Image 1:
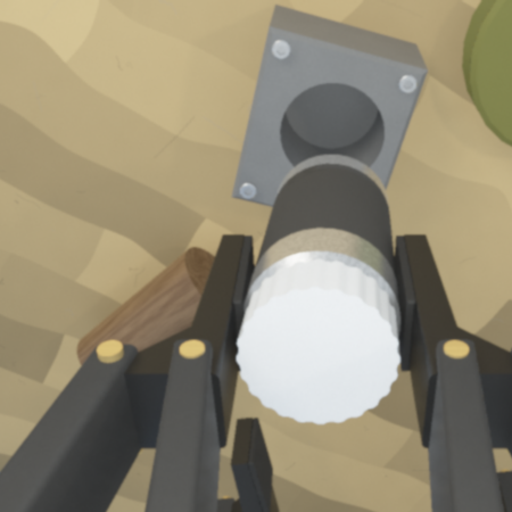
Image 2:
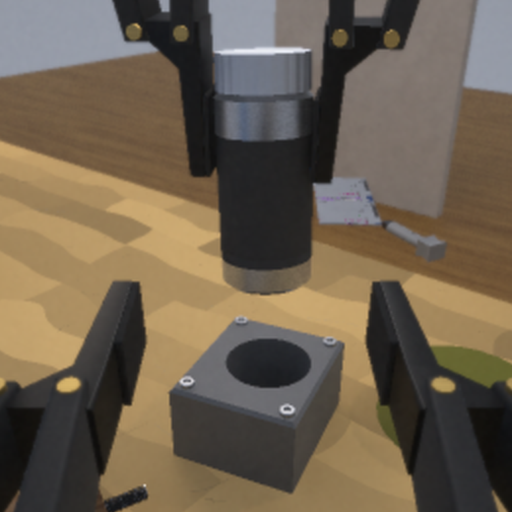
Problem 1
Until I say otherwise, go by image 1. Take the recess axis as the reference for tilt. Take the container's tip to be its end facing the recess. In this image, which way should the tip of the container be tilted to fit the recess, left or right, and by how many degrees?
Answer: Left, 2.4 degrees

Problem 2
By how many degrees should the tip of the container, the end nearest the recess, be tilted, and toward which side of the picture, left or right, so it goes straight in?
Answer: 2.4° to the left

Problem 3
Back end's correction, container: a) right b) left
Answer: a

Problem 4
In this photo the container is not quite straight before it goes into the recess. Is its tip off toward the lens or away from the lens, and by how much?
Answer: Away from the lens, 5.2°

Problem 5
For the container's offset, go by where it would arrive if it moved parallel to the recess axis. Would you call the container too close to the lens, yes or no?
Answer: No

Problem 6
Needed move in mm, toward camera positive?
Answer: 6.3 mm

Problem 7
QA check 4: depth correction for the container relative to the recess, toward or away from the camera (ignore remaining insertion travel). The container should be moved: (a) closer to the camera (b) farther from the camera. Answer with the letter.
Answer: a

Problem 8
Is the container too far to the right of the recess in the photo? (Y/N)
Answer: N
